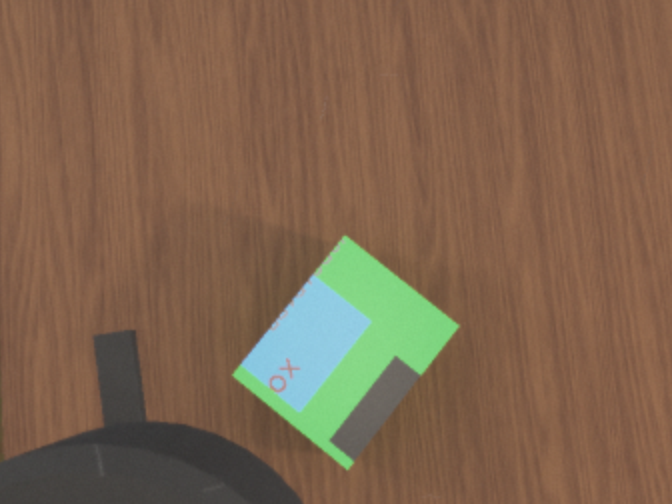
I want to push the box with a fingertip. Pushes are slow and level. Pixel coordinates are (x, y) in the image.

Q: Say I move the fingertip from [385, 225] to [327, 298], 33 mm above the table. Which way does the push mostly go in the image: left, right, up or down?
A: down

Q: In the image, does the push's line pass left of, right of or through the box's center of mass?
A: Left of it

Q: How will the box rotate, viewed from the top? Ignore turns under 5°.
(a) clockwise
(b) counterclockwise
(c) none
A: b
